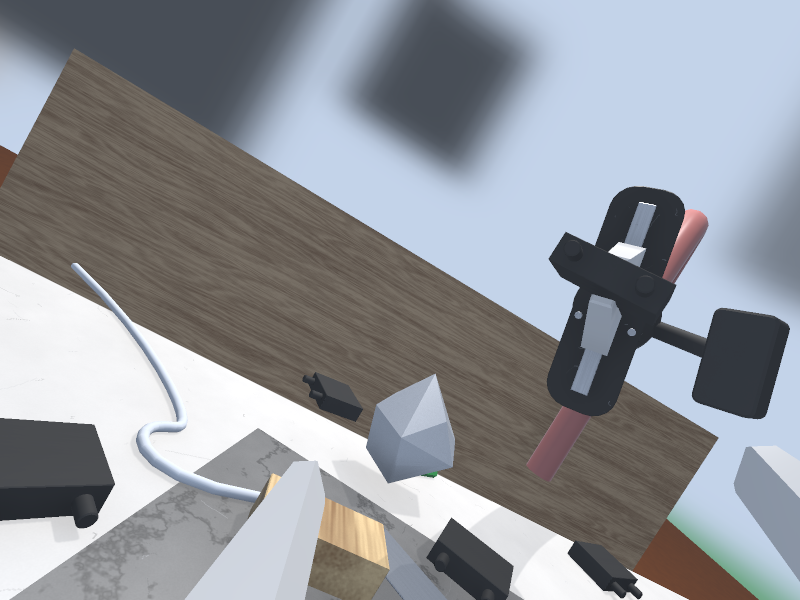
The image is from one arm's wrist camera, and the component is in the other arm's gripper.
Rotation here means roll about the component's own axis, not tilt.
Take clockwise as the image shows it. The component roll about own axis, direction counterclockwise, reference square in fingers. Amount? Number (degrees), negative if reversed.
-12
